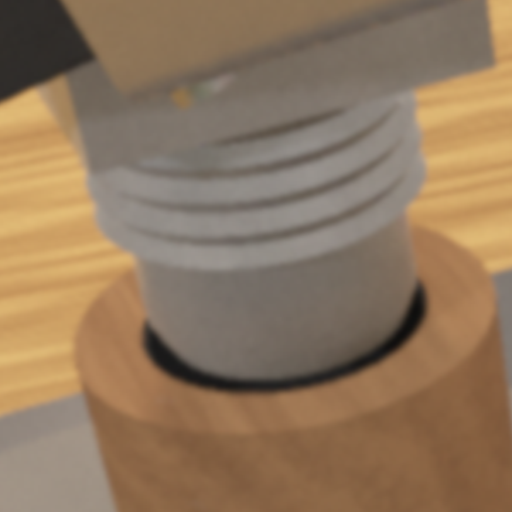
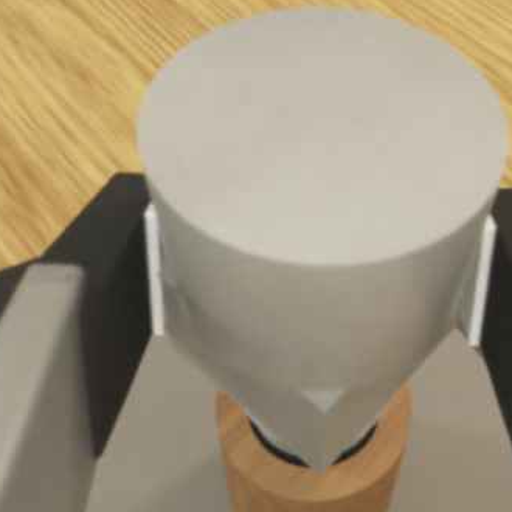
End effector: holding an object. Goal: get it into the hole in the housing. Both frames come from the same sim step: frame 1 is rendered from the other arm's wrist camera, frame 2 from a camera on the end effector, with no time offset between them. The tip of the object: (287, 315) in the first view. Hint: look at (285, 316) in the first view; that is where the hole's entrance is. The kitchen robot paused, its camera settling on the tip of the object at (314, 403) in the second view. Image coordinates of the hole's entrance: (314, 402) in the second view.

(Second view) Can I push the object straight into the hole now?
Yes. It's lined up and straight, so slide it straight in.
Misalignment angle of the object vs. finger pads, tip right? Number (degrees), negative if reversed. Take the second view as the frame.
0
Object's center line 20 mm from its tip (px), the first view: (246, 116)
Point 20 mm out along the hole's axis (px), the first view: (244, 118)
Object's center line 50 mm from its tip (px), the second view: (320, 259)
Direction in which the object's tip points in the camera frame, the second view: [-0.07, 0.64, 0.77]
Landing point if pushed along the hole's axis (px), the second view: (314, 404)
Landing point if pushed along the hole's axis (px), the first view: (287, 317)
